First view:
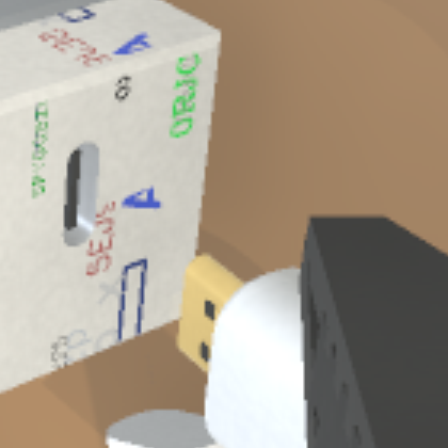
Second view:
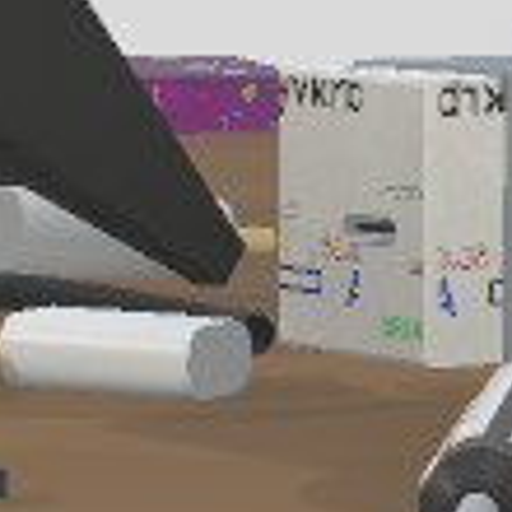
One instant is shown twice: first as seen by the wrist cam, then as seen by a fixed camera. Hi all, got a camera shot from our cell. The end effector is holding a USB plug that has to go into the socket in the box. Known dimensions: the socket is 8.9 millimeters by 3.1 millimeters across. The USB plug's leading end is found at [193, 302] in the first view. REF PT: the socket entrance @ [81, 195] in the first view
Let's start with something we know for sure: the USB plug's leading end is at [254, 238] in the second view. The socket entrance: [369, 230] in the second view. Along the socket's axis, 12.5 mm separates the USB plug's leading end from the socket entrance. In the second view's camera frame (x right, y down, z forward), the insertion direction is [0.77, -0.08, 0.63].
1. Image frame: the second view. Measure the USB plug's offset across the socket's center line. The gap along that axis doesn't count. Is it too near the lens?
No
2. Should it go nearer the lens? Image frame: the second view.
Yes
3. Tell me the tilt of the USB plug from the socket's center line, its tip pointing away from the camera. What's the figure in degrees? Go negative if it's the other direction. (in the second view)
0
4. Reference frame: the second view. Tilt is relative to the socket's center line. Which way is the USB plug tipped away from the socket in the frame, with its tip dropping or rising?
dropping
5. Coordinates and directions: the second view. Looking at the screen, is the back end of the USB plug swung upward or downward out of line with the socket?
upward
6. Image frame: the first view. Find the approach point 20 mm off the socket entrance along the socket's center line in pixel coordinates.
[266, 319]
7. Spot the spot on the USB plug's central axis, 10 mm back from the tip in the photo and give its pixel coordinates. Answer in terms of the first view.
[282, 375]
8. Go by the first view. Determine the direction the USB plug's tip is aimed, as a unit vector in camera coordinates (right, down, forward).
[-0.51, -0.53, 0.68]
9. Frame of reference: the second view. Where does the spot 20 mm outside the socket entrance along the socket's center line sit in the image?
[210, 240]
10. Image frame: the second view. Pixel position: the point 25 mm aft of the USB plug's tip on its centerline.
[45, 230]
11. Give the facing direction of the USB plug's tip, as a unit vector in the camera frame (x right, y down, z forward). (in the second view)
[0.78, 0.01, 0.63]
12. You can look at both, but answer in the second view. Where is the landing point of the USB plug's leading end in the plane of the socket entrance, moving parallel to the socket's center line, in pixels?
[351, 232]
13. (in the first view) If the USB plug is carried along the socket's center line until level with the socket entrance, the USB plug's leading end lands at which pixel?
[84, 226]
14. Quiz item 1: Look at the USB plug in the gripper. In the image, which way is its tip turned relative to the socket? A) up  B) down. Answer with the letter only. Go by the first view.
A
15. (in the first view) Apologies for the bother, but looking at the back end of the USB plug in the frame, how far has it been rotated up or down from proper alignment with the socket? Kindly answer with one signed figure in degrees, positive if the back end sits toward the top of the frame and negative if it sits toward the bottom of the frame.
-4°
